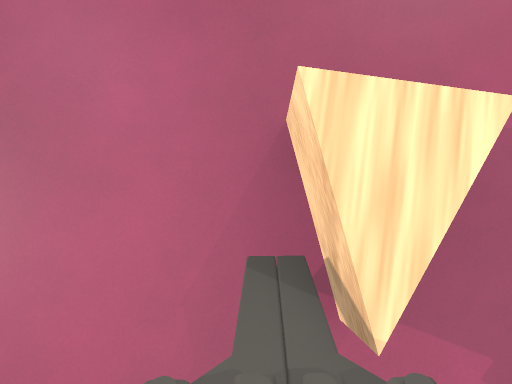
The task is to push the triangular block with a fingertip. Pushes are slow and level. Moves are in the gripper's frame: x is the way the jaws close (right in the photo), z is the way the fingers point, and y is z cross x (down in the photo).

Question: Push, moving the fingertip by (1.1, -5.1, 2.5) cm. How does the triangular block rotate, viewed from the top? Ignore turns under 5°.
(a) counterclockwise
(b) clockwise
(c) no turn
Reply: b
